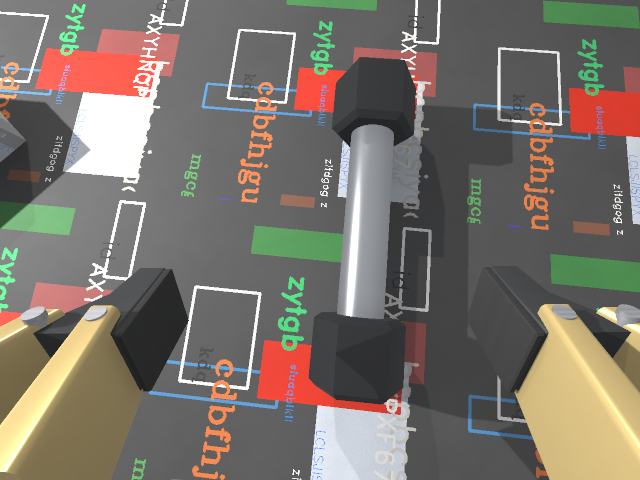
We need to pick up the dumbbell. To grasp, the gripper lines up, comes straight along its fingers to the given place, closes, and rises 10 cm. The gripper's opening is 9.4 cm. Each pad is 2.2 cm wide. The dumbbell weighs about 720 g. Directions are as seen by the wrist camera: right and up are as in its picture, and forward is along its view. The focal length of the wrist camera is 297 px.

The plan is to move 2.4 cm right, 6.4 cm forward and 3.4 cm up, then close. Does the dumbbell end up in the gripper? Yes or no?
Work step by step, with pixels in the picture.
Open fingertips: (280, 210) and (456, 208)
Their height above the table: 2.3 cm
Way in: clear.
The fingers overlap it by 2.0 cm from their tips.
Width at the pads: 2.4 cm
Once gripped, the pads press on it about 10° from head-on.
Weight: about 720 g
Center of mass: (366, 221)
The pads can hold that.
Answer: Yes
